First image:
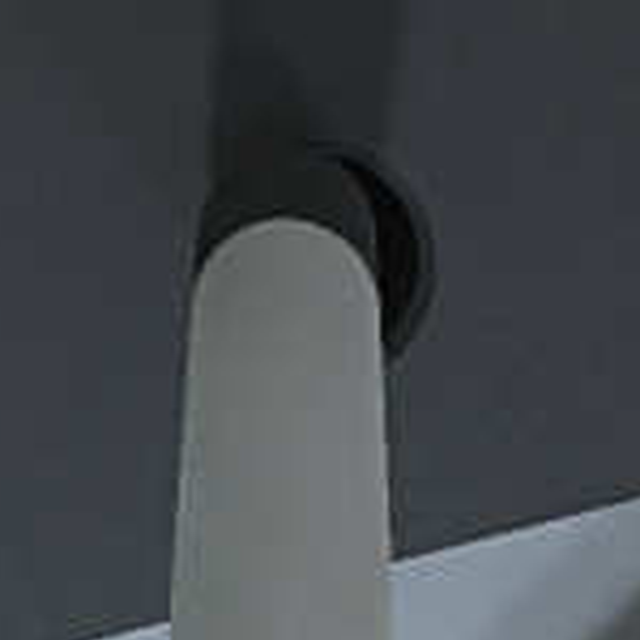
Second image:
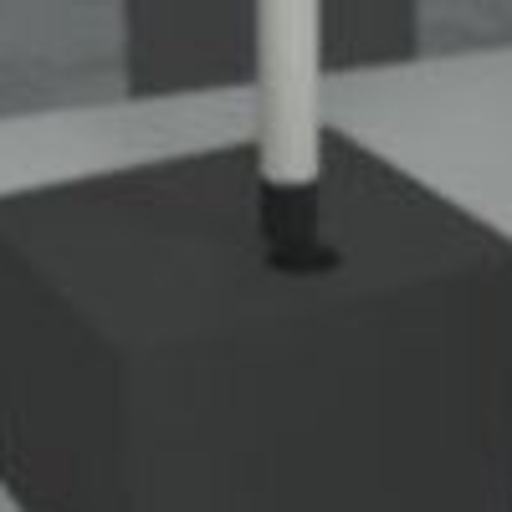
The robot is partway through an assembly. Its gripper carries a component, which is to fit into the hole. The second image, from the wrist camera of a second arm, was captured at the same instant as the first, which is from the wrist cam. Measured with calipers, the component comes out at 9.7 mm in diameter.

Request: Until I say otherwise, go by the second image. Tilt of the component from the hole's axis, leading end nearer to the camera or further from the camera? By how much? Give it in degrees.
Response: 0 deg

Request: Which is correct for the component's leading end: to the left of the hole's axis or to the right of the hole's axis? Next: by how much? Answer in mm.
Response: left, 2 mm

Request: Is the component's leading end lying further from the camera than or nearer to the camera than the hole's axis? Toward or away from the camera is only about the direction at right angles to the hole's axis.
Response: further

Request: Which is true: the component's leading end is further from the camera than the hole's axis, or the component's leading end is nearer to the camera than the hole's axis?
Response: further

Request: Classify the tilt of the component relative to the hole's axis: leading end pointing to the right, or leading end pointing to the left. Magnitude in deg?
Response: 0 deg
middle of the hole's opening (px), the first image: (315,267)
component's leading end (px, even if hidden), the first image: (286,231)
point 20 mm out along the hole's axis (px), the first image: (312,413)
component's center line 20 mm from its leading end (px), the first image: (284,377)
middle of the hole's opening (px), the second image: (302,257)
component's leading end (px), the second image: (289,236)
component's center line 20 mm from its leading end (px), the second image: (288,126)
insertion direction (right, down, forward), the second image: [0.04, 0.92, 0.40]
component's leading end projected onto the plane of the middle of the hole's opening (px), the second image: (289,251)
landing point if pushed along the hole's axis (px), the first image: (287,214)
